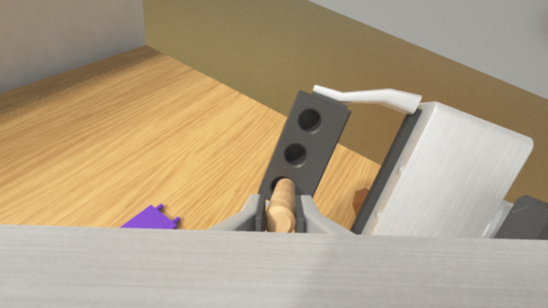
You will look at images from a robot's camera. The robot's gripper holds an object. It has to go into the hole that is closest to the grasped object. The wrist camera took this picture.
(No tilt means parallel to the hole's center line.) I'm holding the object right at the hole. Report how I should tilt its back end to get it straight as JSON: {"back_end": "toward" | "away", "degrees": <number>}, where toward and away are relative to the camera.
{"back_end": "away", "degrees": 8}
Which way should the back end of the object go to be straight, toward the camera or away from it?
Away from the camera, by 8°.
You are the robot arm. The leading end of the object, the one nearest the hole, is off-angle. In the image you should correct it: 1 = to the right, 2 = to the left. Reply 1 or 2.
2
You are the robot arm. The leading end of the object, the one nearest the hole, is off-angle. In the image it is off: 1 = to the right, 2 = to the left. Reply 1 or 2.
1
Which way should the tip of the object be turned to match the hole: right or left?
Left
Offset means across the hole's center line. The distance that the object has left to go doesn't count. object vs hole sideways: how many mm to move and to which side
3 mm, left
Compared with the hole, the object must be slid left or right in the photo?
Left
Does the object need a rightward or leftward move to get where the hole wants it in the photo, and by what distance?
Leftward, 3 mm
